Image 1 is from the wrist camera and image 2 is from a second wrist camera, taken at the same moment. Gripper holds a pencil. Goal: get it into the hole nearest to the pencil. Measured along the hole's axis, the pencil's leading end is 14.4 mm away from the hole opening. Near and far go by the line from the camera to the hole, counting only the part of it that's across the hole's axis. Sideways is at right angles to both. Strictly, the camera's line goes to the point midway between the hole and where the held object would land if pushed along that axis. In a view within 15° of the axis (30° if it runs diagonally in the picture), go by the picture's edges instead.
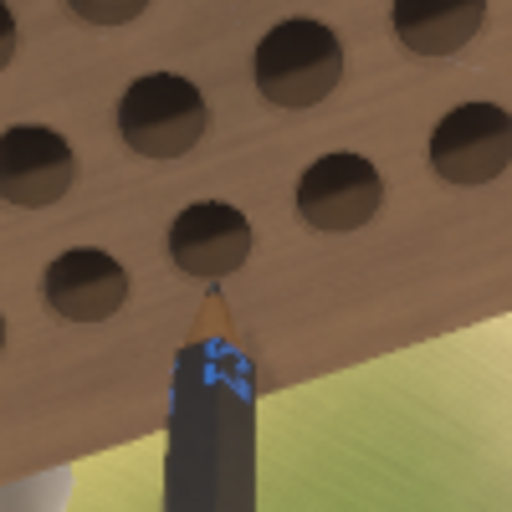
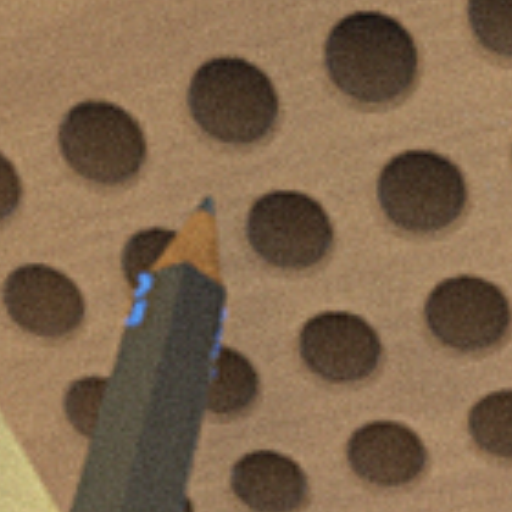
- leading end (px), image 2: [208, 199]
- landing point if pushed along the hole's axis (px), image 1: [207, 217]
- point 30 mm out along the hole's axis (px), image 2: [167, 247]
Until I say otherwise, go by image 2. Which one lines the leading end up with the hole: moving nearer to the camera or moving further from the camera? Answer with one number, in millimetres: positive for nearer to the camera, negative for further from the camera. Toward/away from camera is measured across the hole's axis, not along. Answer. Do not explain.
+3
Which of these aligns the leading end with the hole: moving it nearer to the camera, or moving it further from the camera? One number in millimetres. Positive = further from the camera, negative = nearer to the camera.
-3
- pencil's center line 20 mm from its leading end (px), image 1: [211, 384]
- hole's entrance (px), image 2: [230, 104]
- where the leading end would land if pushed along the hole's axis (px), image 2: [236, 134]
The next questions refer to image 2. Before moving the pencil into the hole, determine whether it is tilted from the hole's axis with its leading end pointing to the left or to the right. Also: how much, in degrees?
4° left
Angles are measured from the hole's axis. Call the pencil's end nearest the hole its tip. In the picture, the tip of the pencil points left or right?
left
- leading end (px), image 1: [214, 284]
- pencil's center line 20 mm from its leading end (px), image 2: [179, 312]
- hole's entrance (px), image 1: [211, 244]
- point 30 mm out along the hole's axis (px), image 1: [226, 393]
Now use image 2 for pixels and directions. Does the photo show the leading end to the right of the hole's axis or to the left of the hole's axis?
right
